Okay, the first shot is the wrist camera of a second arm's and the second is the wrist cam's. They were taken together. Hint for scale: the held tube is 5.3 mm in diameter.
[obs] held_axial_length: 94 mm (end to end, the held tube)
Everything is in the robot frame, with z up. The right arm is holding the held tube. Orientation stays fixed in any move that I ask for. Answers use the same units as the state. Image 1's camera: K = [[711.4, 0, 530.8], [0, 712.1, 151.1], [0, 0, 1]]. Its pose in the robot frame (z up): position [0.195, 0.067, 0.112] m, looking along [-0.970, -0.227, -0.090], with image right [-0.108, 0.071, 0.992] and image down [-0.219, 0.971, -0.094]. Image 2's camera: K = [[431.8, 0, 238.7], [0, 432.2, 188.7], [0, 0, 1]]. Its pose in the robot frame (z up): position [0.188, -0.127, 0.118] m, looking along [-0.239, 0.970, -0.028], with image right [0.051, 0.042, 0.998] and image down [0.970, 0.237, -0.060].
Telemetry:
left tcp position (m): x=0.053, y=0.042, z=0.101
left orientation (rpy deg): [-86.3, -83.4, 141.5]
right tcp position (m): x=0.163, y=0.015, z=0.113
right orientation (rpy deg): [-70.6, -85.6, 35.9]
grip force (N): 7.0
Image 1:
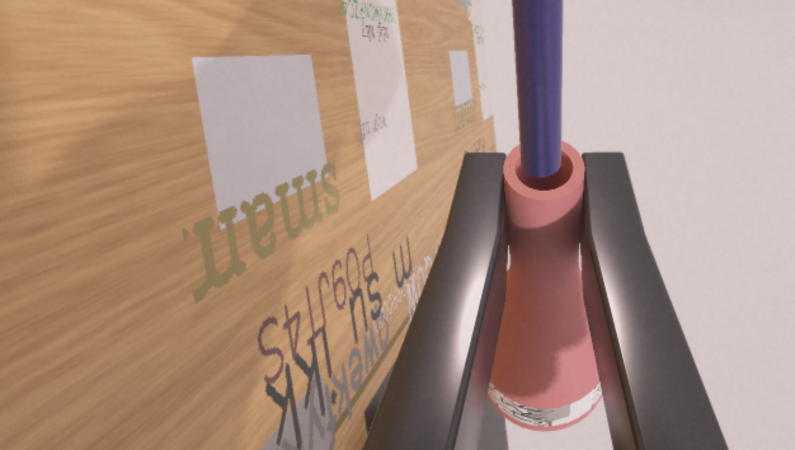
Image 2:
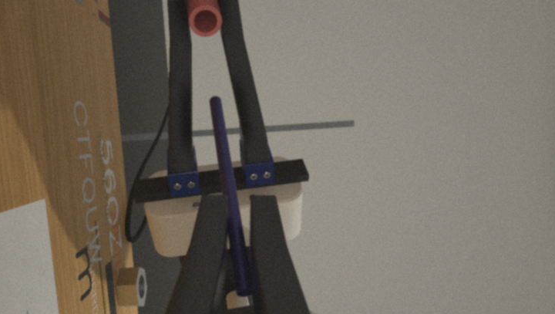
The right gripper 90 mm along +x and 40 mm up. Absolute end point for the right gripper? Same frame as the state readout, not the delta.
x=0.253, y=0.015, z=0.153
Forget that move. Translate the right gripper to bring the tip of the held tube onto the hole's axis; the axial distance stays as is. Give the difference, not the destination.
x=-0.011, y=-0.020, z=0.001
